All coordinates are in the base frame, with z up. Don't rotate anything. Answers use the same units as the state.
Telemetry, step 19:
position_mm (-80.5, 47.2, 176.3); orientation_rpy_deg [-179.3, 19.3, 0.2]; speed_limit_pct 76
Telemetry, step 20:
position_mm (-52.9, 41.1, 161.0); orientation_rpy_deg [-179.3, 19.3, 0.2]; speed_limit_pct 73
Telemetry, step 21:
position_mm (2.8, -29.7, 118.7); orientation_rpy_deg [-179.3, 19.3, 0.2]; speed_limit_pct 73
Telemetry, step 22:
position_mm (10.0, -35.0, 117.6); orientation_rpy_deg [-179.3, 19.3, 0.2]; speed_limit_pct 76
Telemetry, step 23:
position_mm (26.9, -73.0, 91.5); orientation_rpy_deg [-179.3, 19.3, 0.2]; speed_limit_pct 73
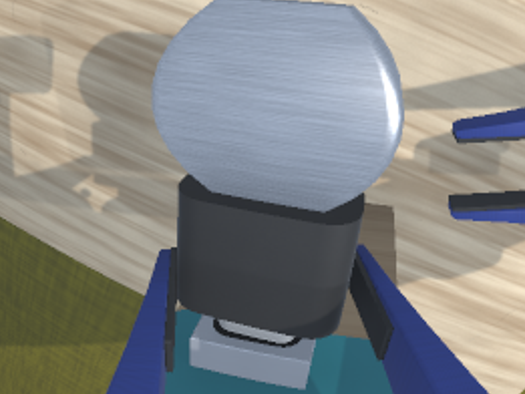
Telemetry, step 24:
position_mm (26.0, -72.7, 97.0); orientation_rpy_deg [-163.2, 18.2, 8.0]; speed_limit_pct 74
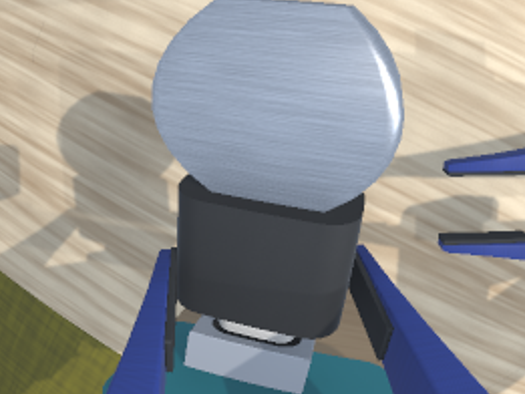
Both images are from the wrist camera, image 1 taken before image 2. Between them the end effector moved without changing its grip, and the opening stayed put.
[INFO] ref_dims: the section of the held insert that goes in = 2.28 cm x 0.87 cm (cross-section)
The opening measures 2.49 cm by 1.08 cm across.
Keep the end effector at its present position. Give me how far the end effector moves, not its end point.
(0.0, 0.0, 0.0)
